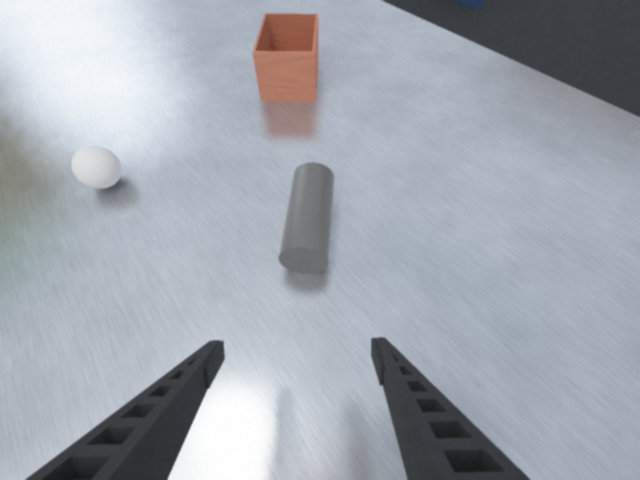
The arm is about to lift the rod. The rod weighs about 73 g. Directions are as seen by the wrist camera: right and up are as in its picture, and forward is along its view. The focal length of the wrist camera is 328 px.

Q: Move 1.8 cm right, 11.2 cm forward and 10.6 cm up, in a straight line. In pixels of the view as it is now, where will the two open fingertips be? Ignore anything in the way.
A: (290, 162) and (371, 161)

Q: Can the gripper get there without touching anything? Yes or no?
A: Yes

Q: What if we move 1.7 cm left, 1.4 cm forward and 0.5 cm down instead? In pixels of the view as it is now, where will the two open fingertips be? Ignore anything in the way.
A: (197, 350) and (330, 347)

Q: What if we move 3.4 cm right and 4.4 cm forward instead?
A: (308, 323) and (419, 321)

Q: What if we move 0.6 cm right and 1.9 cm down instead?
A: (237, 395) and (384, 392)

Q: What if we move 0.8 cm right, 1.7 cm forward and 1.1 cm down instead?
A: (251, 360) and (381, 357)
